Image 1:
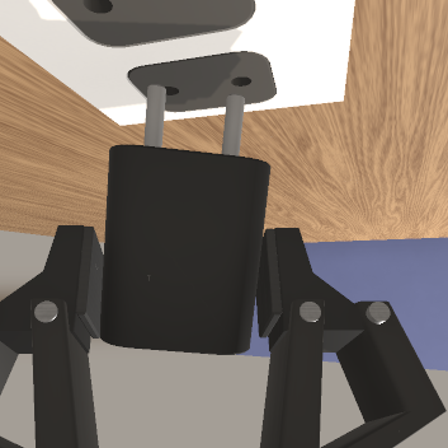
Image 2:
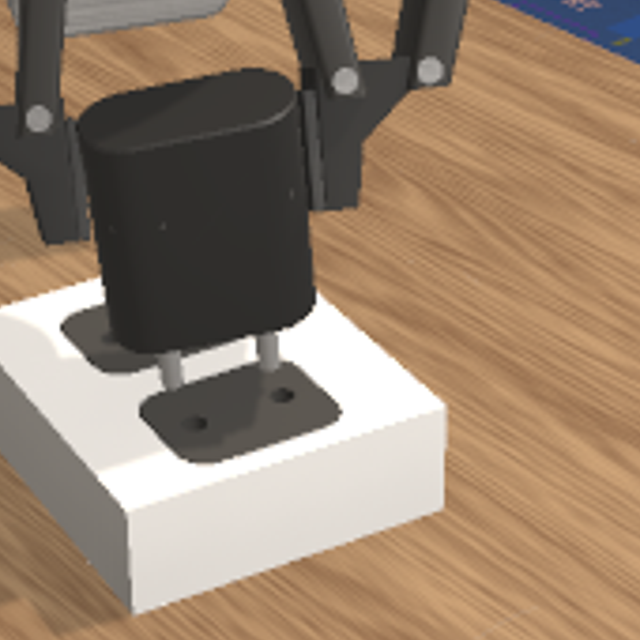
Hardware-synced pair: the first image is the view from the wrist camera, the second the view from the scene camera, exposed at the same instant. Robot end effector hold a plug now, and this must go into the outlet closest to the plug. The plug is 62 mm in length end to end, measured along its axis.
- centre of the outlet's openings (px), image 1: [204, 86]
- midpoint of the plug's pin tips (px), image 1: [196, 91]
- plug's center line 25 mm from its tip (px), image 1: [187, 198]
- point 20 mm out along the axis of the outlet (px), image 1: [204, 166]
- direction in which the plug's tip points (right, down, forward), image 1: [0.10, -0.98, -0.17]
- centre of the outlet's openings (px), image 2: [238, 409]
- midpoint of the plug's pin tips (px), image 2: [221, 375]
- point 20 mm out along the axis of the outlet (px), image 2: [235, 321]
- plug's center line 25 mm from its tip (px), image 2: [207, 273]
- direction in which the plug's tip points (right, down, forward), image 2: [0.17, 0.72, 0.67]
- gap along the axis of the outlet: 4.0 mm
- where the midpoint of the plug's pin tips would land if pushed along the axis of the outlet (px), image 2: [221, 392]
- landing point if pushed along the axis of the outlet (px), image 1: [196, 73]
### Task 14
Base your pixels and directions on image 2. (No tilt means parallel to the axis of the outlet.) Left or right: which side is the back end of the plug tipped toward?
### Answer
Left
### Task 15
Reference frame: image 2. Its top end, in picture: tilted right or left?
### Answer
left
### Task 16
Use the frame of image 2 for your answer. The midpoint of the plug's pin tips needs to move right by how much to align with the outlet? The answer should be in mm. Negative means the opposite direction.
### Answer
3.1
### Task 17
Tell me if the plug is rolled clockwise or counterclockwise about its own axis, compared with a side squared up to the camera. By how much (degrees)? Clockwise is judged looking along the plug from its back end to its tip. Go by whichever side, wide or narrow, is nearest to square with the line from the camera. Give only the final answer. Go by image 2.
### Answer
counterclockwise, 5°
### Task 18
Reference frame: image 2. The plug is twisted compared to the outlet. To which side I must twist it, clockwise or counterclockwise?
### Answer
Counterclockwise
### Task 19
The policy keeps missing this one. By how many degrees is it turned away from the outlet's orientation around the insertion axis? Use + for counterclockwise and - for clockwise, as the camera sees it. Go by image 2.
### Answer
-19°
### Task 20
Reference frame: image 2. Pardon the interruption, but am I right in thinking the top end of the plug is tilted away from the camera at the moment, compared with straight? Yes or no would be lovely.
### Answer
No
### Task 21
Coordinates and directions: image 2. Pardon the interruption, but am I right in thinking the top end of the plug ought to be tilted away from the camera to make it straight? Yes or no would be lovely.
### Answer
Yes
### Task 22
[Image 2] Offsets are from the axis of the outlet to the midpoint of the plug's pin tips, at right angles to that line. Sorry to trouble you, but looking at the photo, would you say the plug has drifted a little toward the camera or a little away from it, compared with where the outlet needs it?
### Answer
away
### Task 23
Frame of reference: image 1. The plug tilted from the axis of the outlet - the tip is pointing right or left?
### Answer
right
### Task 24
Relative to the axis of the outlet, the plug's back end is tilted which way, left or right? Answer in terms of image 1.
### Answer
left
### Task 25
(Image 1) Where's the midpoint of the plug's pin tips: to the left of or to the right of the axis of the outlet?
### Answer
left
